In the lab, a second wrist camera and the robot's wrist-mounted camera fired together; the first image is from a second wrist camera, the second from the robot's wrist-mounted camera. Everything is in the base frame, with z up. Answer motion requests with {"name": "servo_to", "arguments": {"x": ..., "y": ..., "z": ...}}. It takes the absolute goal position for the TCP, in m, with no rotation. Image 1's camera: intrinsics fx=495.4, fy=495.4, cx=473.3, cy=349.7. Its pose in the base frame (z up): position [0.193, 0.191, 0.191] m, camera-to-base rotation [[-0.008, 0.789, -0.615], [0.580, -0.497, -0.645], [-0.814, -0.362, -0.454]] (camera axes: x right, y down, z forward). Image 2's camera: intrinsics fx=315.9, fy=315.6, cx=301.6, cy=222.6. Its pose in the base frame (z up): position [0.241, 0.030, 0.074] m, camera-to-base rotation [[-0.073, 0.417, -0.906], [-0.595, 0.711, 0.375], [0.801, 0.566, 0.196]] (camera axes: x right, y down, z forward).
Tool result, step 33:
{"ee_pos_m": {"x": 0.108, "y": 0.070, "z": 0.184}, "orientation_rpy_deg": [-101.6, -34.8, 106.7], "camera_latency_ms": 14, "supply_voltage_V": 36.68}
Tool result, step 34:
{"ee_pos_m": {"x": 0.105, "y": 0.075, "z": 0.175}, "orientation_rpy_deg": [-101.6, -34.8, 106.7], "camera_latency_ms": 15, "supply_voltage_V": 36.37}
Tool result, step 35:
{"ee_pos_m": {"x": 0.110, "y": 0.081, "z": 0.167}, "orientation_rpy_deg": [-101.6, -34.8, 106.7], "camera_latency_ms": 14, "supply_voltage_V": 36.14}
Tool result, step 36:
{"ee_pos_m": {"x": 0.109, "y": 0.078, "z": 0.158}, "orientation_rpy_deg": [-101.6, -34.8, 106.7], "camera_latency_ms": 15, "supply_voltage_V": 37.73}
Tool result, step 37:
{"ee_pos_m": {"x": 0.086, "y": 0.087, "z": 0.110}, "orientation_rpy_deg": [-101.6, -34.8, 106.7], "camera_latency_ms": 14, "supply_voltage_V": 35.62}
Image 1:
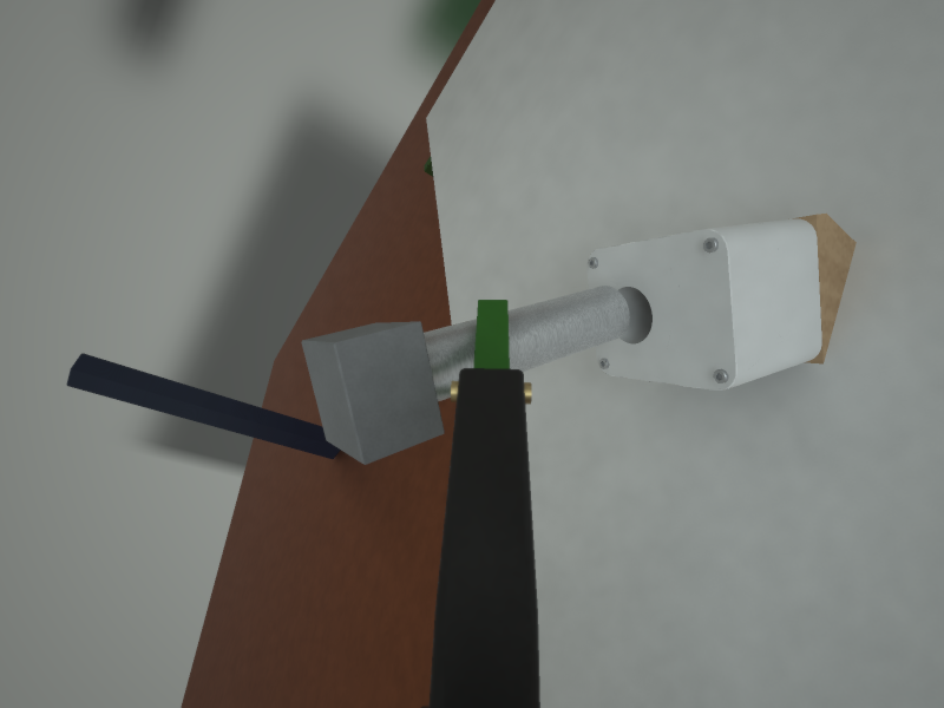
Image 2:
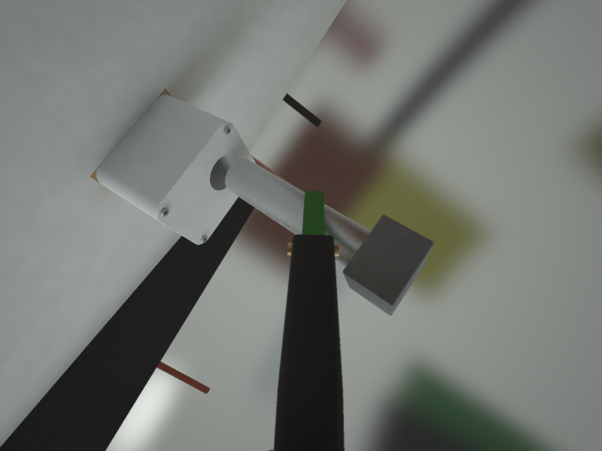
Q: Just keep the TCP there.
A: {"name": "servo_to", "arguments": {"x": 0.086, "y": 0.087, "z": 0.110}}
